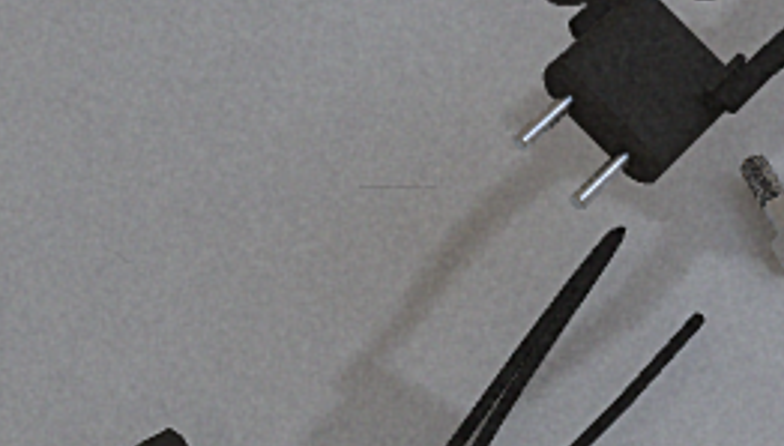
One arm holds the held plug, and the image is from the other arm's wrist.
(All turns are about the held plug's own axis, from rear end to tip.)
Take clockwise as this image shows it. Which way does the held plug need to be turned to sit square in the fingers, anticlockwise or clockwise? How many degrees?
anticlockwise, 29°
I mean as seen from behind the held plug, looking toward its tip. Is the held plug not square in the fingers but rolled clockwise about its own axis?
no
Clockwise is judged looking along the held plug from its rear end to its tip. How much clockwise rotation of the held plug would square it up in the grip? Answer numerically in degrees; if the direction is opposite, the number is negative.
29
